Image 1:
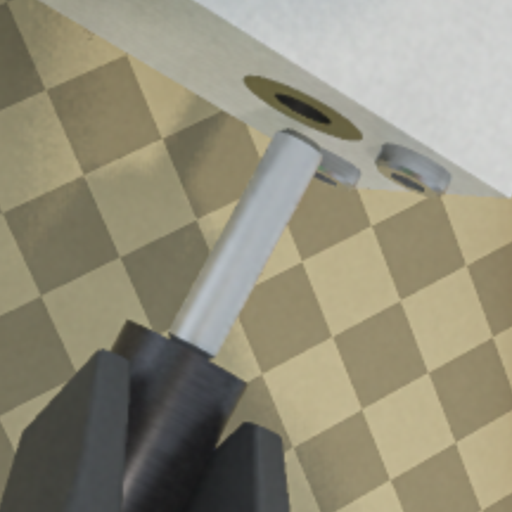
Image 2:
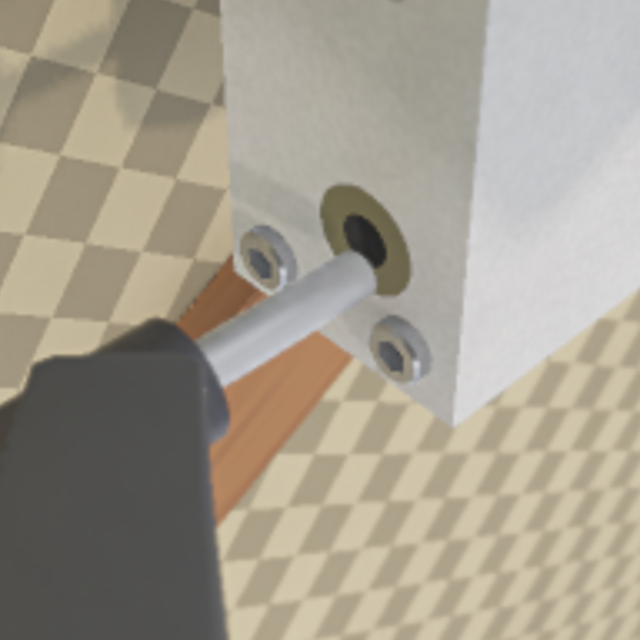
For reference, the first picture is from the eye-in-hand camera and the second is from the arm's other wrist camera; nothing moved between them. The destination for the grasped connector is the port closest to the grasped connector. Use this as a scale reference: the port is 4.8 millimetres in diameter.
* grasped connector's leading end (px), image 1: [302, 138]
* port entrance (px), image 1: [303, 108]
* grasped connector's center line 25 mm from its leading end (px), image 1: [142, 436]
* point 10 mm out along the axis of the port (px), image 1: [244, 227]
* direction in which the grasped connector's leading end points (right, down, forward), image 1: [0.47, -0.88, 0.06]
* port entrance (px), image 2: [365, 240]
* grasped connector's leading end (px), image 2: [363, 270]
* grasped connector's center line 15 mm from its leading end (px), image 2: [215, 360]
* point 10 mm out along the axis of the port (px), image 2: [271, 301]
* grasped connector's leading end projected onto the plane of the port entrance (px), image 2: [385, 255]
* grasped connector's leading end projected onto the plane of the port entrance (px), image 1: [317, 109]
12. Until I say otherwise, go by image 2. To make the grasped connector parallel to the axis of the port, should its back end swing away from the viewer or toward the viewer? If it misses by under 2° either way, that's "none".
none
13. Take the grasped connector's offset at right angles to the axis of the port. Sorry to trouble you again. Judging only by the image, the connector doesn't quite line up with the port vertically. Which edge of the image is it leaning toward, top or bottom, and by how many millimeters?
Bottom, 2 mm
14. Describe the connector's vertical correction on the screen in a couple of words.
Move it up
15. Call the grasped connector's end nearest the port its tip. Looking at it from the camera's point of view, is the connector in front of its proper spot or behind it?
front
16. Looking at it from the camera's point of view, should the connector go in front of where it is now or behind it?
behind
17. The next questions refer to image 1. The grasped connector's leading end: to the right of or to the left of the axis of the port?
right
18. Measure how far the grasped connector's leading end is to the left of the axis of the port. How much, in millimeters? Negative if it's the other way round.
-1
